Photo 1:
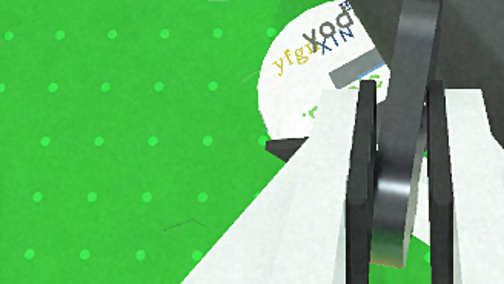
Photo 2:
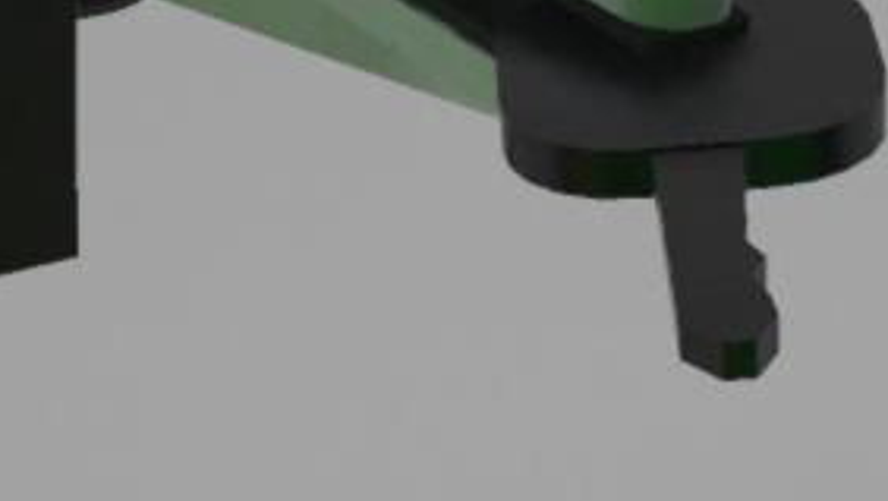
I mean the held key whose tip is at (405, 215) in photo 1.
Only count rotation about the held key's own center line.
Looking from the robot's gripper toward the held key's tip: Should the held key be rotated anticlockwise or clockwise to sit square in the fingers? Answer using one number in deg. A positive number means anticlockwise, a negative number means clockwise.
+9
